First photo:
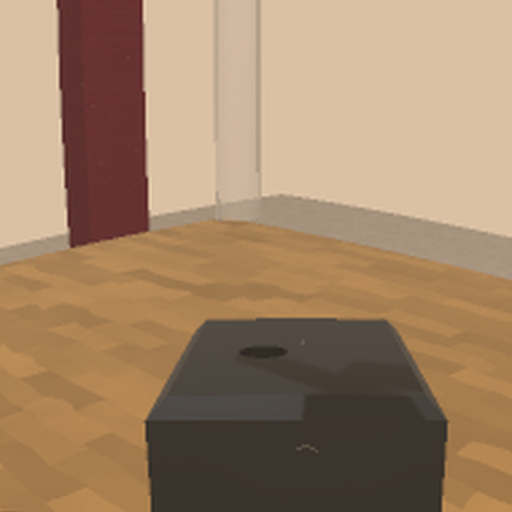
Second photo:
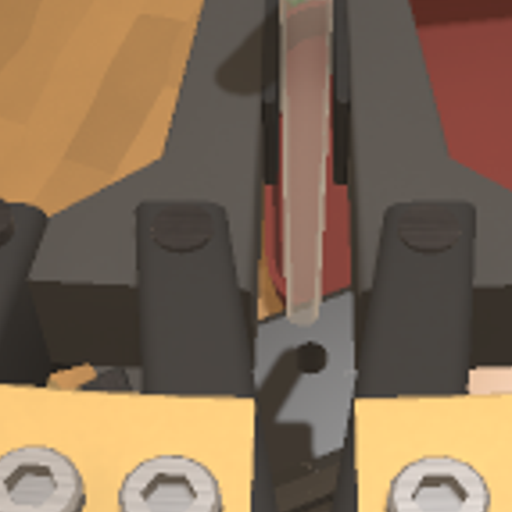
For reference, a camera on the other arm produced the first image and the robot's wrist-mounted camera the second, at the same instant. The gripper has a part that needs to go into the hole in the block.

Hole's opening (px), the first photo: [263, 351]
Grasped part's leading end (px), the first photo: [238, 219]
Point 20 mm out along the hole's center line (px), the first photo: [261, 186]
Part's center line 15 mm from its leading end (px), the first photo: [237, 92]
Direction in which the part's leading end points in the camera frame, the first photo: [0.00, 0.93, 0.36]
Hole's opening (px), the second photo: [310, 358]
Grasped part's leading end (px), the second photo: [302, 311]
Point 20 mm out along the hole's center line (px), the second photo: [311, 316]
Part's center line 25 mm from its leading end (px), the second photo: [303, 244]
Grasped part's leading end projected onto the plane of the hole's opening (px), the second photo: [302, 345]
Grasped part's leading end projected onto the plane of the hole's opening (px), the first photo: [240, 352]
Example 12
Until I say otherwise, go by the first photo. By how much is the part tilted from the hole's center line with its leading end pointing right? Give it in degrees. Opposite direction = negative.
-0.1
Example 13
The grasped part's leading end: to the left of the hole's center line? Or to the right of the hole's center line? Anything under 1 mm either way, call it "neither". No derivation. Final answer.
Left
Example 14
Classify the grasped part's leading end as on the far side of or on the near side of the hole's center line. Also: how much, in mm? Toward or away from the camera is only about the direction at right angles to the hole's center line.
Near side, 0.2 mm
